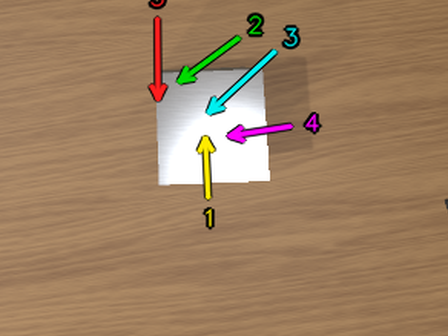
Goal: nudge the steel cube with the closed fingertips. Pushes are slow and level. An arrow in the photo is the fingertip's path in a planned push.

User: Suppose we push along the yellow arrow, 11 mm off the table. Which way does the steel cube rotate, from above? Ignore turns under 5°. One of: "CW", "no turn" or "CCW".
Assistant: no turn

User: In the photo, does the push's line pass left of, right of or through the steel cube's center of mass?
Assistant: Through it

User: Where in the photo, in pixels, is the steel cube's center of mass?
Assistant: (206, 118)

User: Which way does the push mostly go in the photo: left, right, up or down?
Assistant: up

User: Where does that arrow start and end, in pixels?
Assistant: From (208, 197) to (205, 138)
